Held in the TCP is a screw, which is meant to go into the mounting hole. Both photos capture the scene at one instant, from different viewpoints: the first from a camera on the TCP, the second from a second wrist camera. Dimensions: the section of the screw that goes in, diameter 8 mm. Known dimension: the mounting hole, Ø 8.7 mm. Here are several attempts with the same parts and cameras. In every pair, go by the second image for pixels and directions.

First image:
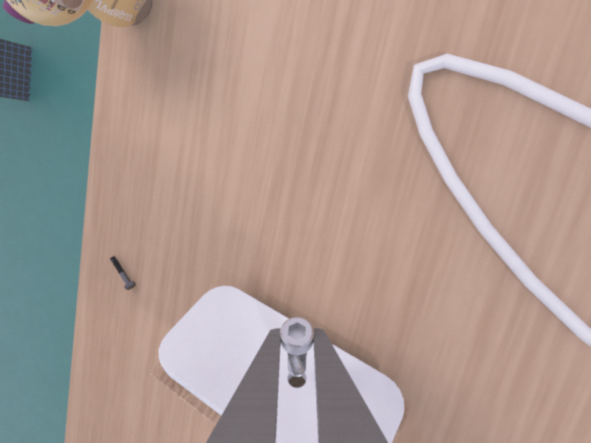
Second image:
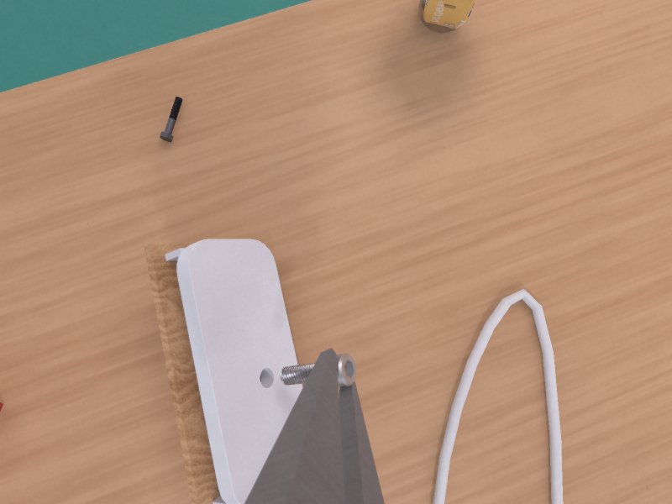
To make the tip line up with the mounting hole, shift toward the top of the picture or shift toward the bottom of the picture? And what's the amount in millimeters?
0.0 mm
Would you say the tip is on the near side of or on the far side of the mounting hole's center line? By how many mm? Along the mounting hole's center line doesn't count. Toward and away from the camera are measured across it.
0.0 mm
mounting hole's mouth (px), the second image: [267, 377]

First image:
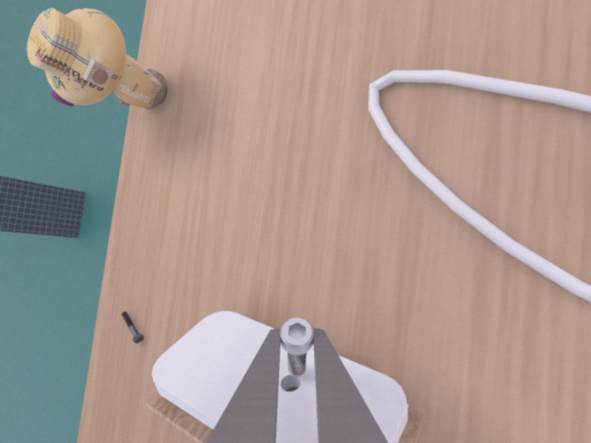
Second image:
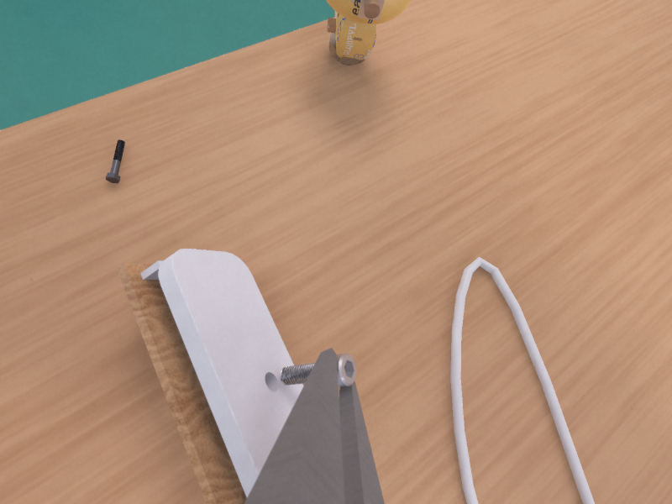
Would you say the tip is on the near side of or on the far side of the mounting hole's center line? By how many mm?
5.1 mm to the far side
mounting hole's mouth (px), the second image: [271, 381]

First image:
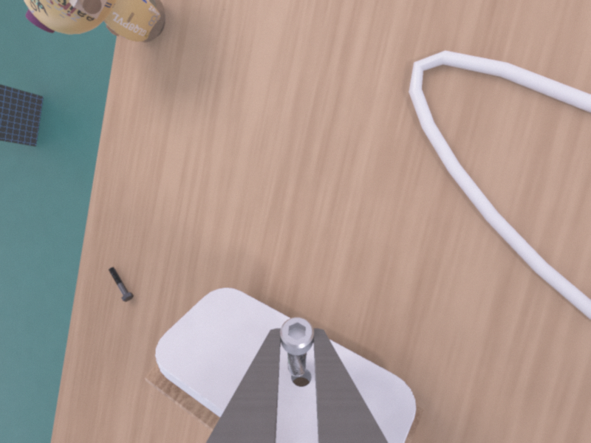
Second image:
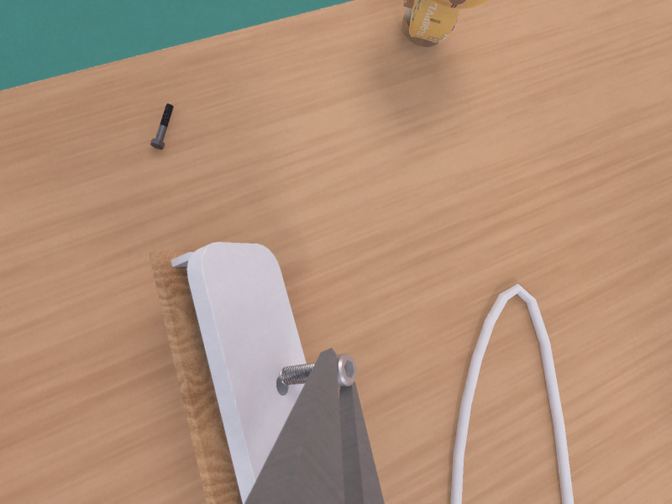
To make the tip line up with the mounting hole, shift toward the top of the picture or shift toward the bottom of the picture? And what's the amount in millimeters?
3.5 mm down
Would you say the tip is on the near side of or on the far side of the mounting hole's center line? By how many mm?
1.1 mm to the far side
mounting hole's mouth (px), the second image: [282, 385]

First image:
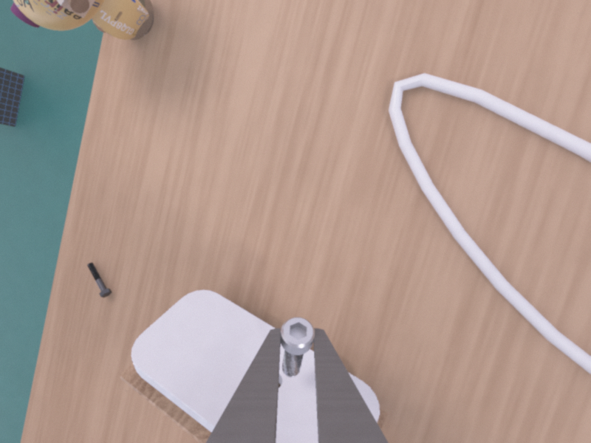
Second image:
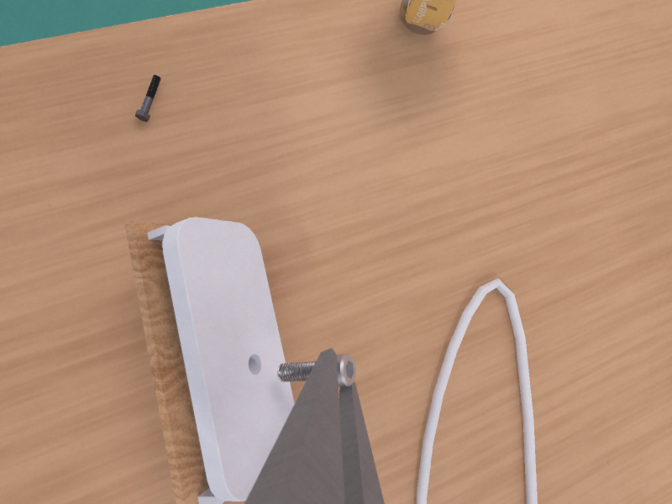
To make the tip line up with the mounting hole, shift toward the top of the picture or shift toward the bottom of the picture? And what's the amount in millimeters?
5.1 mm up
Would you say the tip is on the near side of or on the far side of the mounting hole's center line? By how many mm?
5.4 mm to the far side
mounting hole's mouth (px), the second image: [255, 364]

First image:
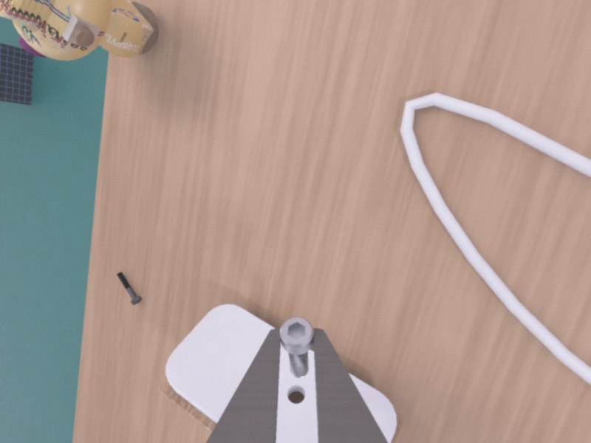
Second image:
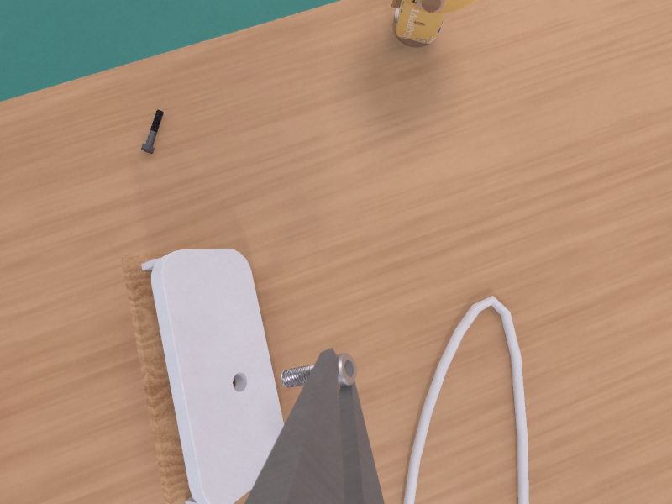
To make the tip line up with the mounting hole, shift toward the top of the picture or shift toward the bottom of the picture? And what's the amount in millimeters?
0.5 mm up
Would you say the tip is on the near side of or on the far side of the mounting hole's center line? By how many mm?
1.5 mm to the far side
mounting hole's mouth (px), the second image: [240, 382]

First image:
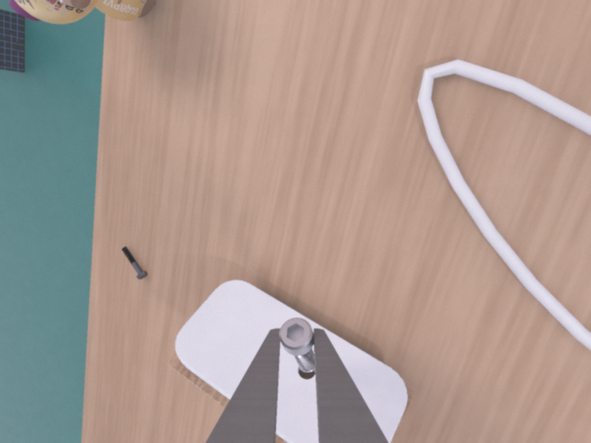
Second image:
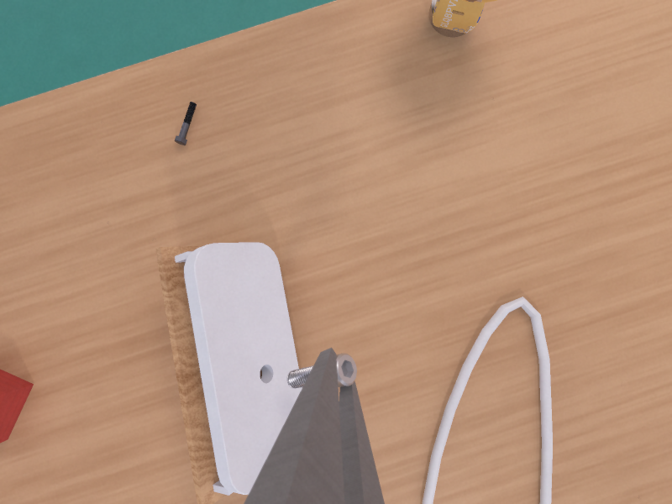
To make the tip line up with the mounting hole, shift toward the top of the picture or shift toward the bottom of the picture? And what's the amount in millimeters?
2.8 mm up
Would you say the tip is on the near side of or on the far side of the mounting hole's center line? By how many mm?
2.4 mm to the near side
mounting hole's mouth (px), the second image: [266, 373]
